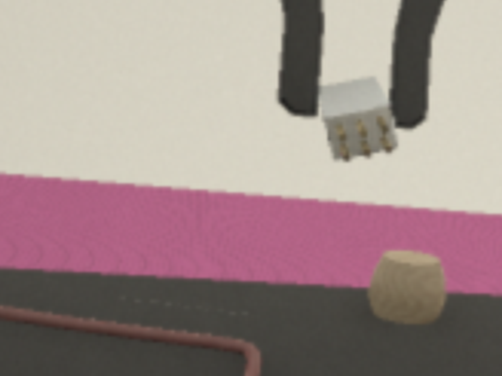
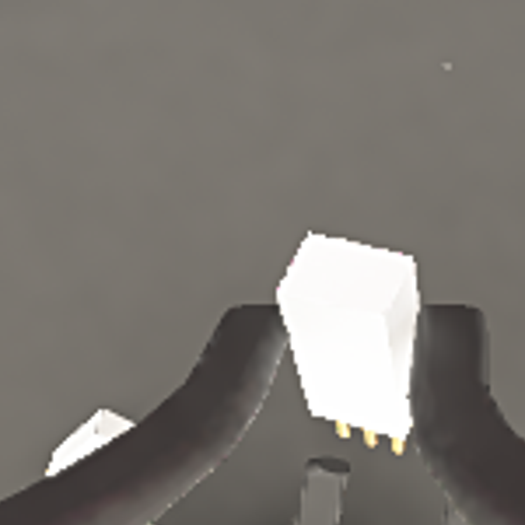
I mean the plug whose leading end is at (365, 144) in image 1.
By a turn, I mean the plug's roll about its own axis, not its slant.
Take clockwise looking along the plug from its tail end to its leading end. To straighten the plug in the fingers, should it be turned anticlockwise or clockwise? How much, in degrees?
18 degrees anticlockwise
